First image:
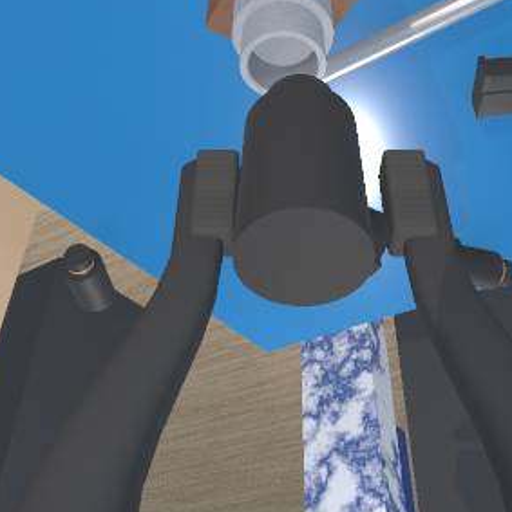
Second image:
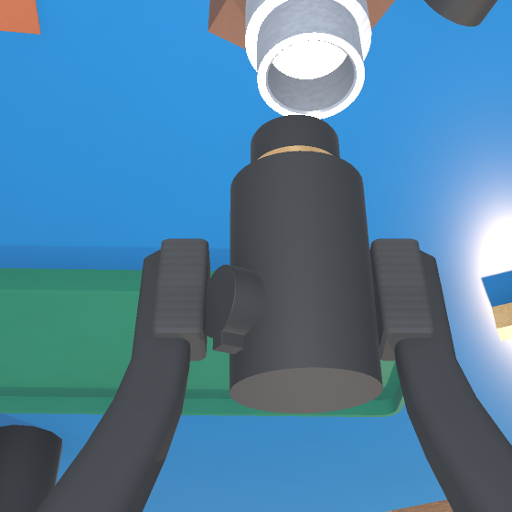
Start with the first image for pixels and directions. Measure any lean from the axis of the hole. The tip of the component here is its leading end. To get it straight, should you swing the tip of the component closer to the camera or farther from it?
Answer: closer
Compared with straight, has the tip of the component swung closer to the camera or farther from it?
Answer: farther
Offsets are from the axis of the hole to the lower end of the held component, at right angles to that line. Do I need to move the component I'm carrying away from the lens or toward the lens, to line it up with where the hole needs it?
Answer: I need to move it away from the lens.
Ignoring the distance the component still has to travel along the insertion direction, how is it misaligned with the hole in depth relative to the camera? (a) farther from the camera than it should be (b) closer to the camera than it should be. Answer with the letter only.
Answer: b
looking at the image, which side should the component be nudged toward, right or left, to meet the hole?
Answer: left
